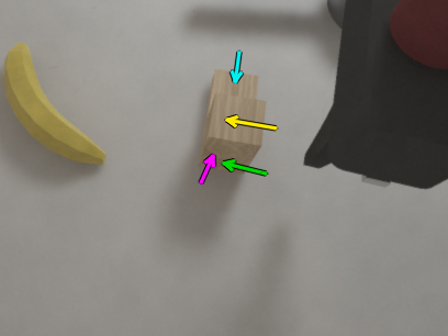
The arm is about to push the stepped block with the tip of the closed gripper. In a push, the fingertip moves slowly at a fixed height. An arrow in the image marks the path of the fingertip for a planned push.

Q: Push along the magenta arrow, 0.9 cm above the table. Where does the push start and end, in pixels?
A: From [201, 182] to [213, 156]

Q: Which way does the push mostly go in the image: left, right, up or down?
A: up

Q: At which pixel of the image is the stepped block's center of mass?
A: [230, 125]

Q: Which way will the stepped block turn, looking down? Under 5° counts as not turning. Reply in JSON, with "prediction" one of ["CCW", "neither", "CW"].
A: {"prediction": "neither"}
